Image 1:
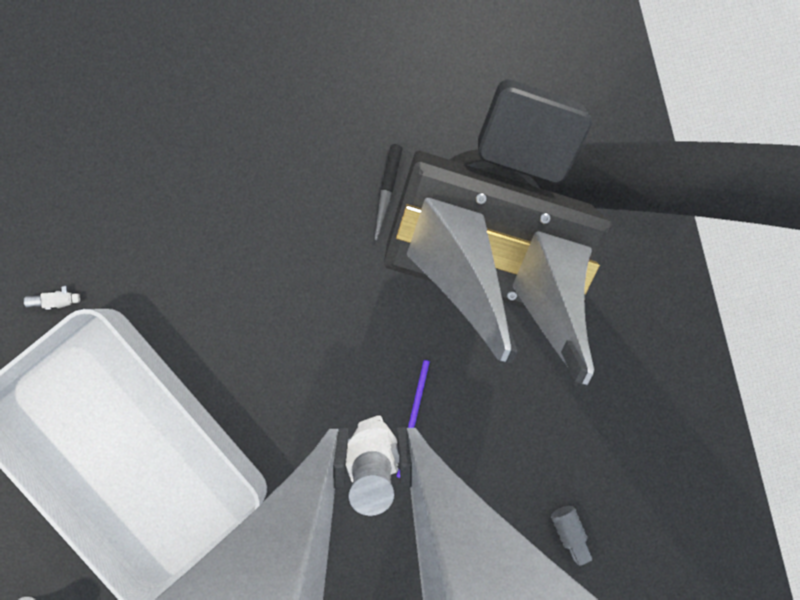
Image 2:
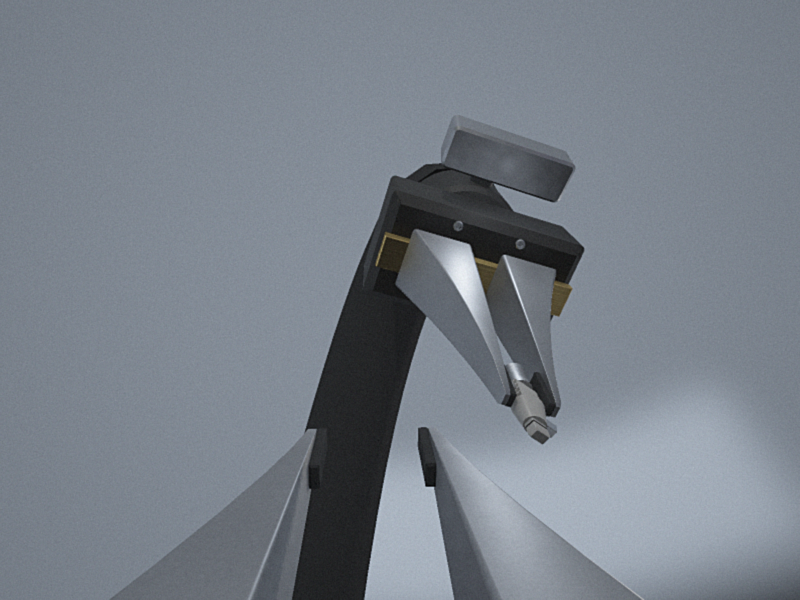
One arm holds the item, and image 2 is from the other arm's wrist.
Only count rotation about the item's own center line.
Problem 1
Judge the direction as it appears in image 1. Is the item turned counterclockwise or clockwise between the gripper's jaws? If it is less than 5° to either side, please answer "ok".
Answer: Counterclockwise
